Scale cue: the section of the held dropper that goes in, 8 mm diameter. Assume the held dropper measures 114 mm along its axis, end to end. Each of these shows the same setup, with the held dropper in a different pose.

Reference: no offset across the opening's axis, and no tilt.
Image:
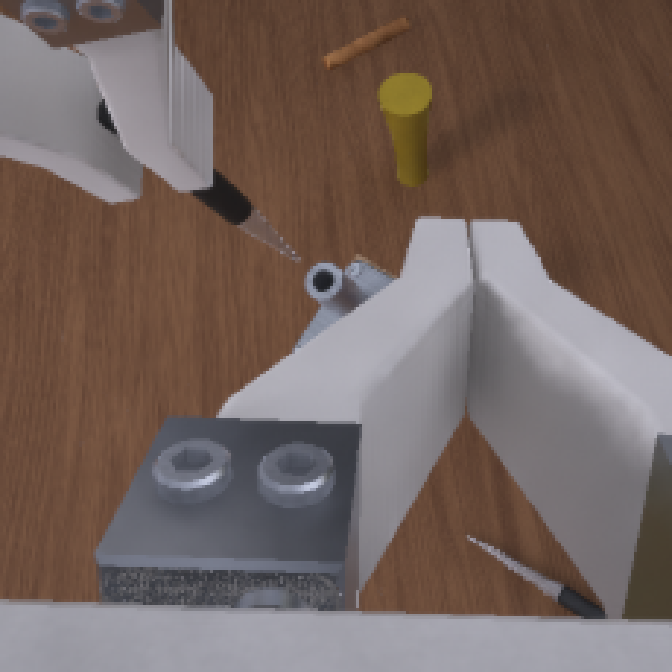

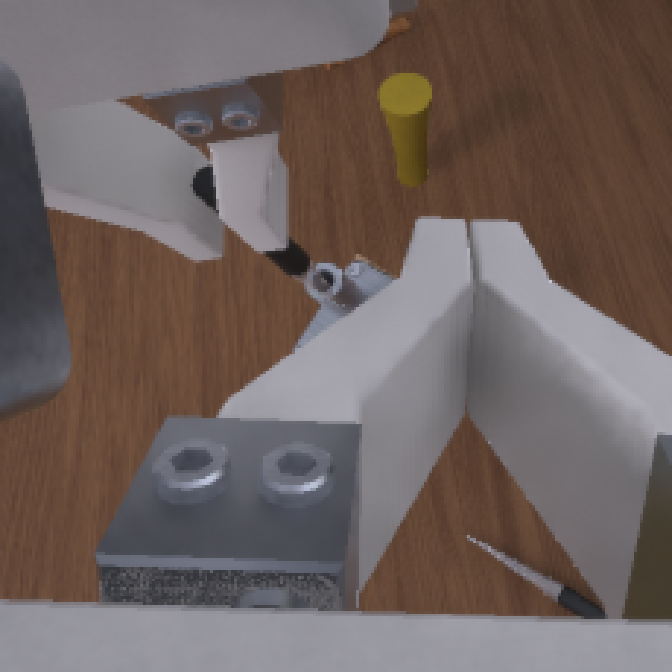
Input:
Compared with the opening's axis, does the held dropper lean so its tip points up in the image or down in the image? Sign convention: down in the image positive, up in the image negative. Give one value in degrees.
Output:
2
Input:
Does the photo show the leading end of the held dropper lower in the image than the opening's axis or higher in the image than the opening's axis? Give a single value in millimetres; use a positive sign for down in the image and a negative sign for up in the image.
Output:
10.5
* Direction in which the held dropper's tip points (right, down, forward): [0.18, 0.34, 0.92]

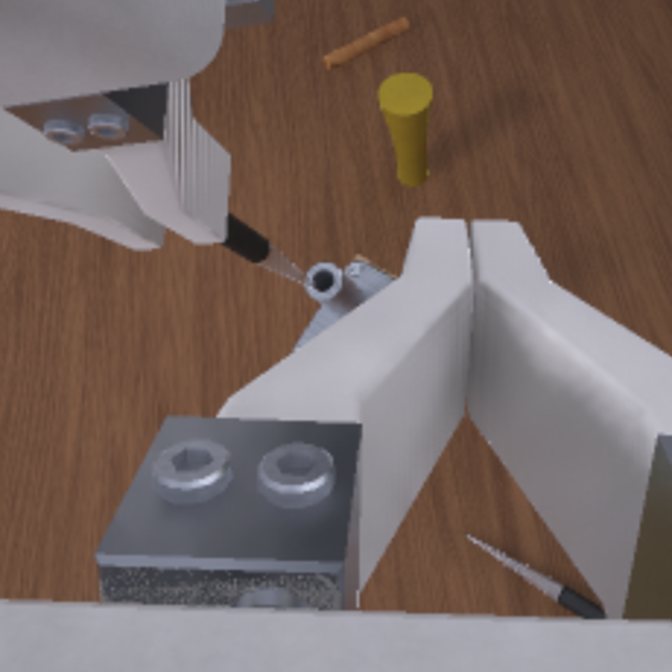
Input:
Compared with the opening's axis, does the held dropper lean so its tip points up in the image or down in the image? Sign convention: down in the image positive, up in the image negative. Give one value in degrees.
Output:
0
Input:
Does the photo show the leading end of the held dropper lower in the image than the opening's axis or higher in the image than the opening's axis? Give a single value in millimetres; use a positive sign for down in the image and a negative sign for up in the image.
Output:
5.0
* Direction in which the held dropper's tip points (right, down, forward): [0.24, 0.30, 0.92]

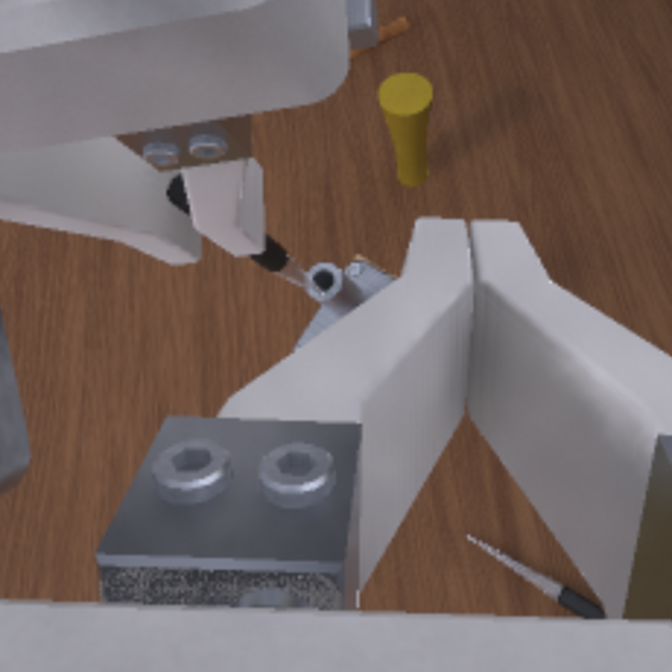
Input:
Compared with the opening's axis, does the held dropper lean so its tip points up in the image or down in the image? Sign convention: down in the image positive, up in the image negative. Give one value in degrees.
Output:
-1
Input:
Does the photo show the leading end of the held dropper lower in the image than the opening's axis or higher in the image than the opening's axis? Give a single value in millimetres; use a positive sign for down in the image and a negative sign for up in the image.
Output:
5.7
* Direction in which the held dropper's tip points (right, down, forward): [0.17, 0.29, 0.94]

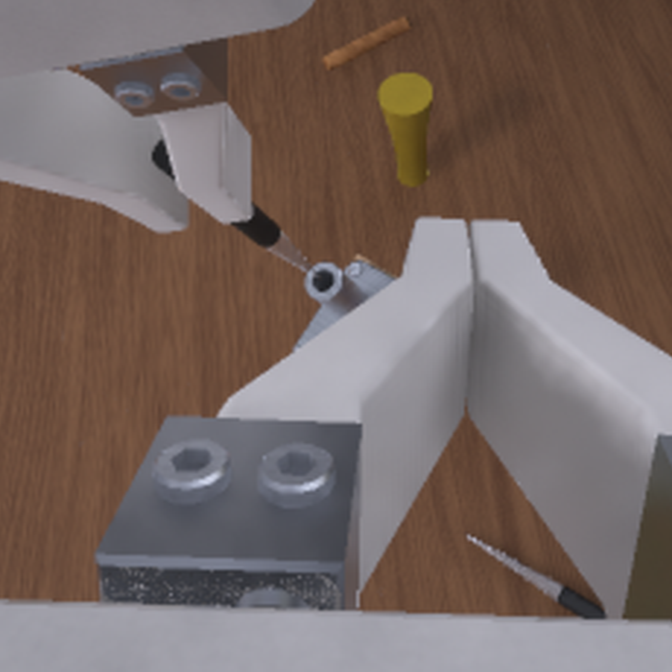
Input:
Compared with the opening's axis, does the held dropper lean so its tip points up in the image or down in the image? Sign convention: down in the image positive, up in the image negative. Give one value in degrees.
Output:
0
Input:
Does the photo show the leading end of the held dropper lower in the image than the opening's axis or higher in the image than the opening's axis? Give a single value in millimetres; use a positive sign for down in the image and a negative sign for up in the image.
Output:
0.1
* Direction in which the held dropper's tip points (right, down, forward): [0.18, 0.31, 0.93]
